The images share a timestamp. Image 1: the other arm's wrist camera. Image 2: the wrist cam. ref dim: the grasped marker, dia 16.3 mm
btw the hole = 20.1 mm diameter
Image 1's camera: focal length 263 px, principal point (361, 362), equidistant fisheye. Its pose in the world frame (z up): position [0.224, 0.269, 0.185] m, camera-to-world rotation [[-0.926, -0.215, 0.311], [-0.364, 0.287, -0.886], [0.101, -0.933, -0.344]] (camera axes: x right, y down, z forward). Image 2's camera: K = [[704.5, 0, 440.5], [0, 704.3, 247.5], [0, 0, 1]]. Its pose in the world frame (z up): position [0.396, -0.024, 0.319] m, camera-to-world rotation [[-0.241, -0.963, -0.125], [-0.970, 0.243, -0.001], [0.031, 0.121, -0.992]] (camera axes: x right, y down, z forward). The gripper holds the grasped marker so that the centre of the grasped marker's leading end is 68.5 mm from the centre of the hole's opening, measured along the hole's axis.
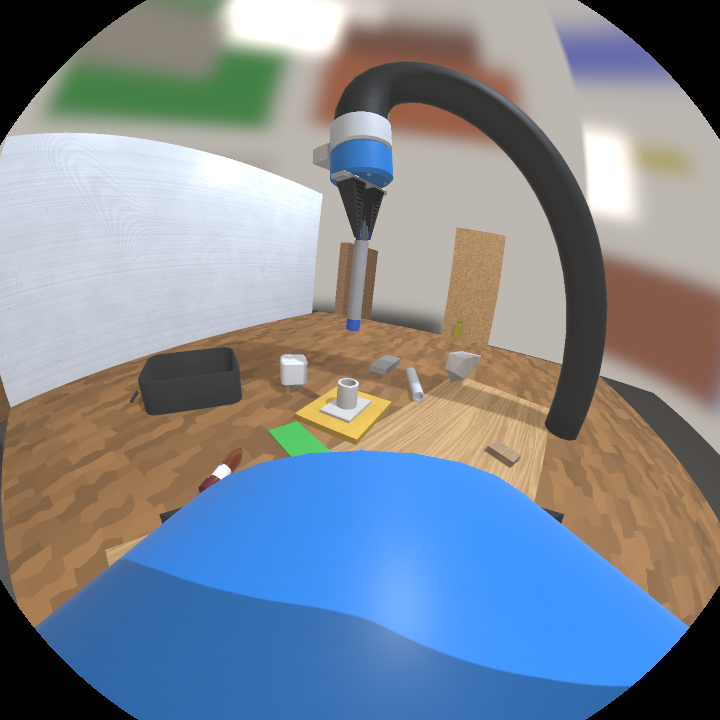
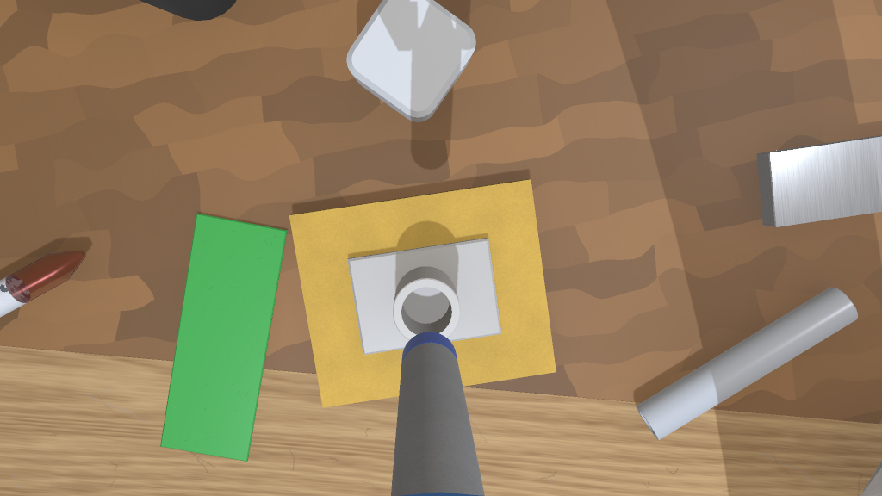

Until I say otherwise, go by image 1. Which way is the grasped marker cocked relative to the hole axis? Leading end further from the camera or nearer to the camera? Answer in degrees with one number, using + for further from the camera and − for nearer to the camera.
-0.1

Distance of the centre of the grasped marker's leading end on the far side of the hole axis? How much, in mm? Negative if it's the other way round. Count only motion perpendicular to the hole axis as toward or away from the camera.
+1
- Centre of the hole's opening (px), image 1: (348, 382)
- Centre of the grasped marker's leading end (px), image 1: (352, 329)
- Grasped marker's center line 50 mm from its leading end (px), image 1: (356, 287)
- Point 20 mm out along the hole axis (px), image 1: (349, 367)
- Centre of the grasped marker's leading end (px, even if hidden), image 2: (429, 357)
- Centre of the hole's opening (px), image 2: (426, 312)
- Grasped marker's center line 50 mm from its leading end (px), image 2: (432, 417)
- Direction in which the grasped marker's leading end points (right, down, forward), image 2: [-0.03, -0.12, 0.99]
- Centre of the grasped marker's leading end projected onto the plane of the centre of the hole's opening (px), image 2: (426, 309)
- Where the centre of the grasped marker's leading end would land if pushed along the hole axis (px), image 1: (347, 382)
